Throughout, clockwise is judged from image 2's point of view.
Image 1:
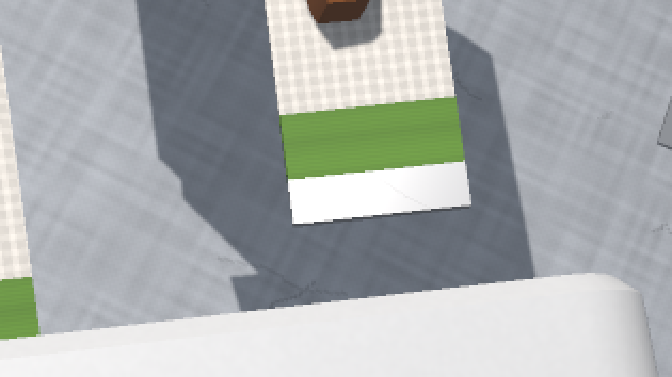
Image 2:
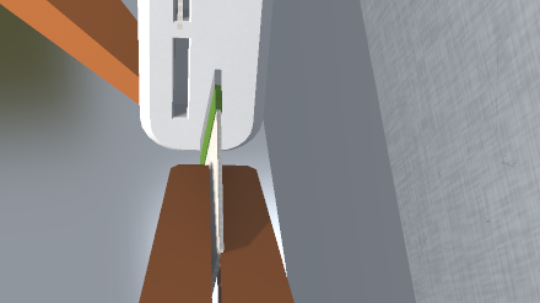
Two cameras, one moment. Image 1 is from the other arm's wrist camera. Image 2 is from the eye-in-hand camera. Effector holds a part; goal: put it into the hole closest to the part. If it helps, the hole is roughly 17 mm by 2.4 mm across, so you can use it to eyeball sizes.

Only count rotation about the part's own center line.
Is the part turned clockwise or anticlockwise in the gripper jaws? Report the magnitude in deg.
clockwise, 7°
